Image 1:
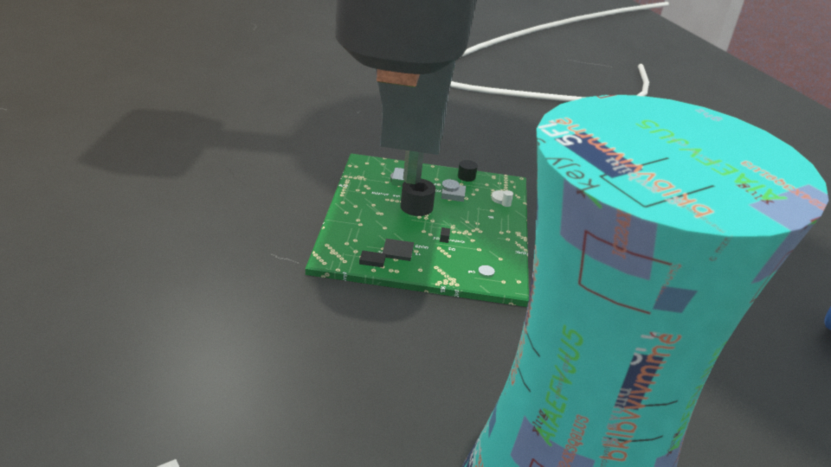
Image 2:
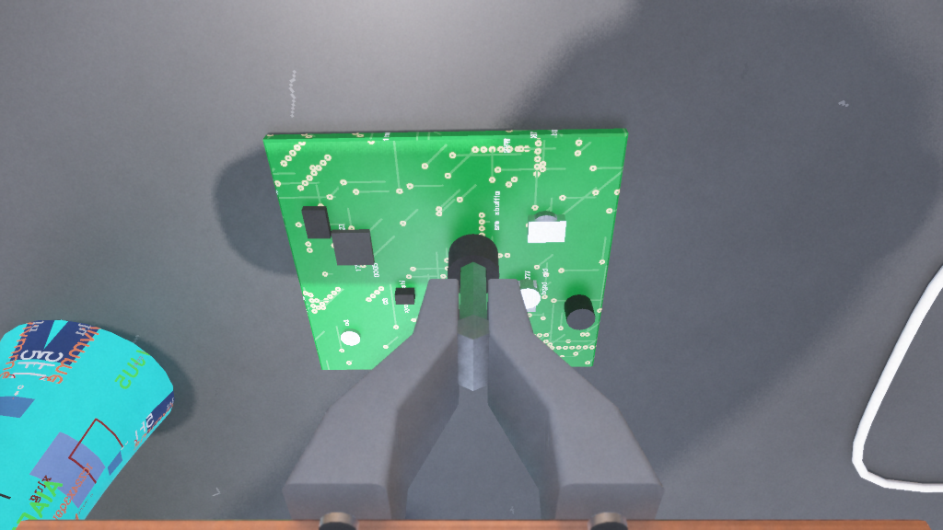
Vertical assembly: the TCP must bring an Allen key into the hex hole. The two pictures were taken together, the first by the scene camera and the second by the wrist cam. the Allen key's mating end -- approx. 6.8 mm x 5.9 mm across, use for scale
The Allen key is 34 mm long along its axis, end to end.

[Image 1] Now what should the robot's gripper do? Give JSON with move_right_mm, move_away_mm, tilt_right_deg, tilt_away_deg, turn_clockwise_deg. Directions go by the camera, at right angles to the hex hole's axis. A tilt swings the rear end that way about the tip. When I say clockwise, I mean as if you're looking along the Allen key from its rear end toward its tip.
{"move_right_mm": 3.0, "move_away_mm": -0.2, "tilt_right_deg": 0, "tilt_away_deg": 0, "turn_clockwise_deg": -1}
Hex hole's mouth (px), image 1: (418, 186)
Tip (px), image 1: (411, 180)
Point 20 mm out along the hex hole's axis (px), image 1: (424, 139)
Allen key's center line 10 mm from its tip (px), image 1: (414, 157)
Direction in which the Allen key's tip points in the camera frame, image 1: [-0.09, 0.82, 0.57]
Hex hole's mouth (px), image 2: (473, 276)
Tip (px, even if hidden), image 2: (473, 272)
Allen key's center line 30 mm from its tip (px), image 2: (473, 365)
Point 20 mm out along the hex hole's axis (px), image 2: (473, 333)
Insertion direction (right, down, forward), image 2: [0.00, -0.60, 0.80]
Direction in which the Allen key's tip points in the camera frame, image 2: [0.00, -0.60, 0.80]
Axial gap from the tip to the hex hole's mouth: 0.22 cm
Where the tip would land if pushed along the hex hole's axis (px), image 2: (473, 266)
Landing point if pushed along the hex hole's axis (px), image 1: (411, 185)
